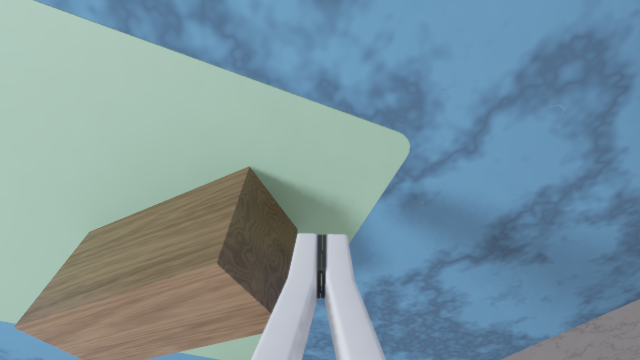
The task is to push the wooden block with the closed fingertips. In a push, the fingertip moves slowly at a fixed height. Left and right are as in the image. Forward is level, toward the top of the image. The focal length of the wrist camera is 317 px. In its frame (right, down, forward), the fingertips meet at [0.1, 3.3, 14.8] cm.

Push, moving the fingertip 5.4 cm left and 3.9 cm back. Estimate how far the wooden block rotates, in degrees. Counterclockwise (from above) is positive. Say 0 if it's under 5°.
0

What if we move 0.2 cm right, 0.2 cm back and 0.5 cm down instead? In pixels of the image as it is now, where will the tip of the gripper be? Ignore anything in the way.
[325, 243]
